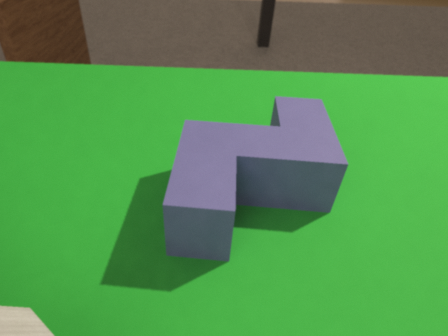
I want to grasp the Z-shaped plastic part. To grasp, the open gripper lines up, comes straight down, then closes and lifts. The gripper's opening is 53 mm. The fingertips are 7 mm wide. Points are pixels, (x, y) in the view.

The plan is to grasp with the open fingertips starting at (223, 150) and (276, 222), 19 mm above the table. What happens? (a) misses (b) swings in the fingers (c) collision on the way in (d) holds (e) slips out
c
